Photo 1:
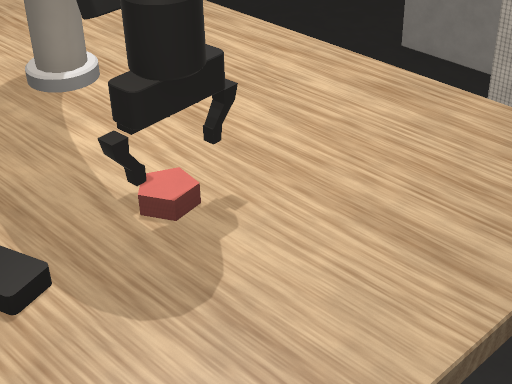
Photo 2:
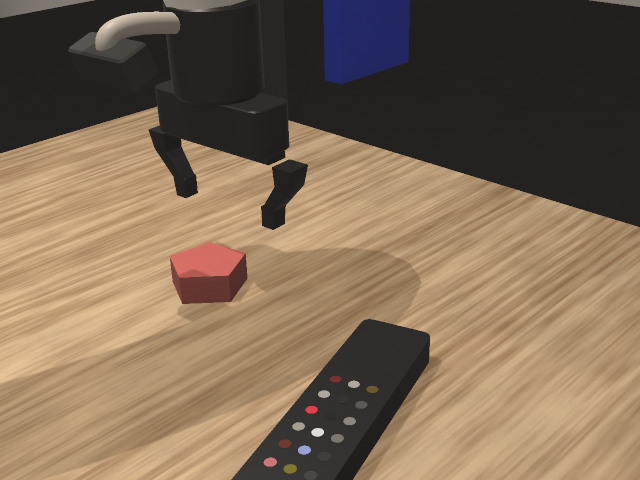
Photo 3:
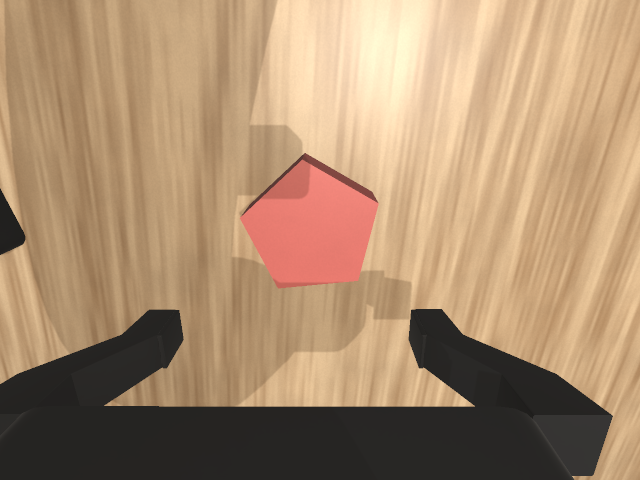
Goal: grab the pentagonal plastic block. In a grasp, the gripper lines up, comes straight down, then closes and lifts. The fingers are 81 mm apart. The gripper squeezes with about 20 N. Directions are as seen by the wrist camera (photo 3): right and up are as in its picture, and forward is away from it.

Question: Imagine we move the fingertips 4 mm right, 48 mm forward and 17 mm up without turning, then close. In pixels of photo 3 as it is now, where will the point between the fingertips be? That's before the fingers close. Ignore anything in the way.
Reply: [309, 267]

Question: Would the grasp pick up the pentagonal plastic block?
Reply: Yes.

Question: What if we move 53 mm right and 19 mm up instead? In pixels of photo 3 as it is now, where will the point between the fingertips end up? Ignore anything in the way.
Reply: [445, 272]

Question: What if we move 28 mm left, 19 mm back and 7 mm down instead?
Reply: [198, 363]

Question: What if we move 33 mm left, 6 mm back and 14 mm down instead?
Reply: [197, 370]
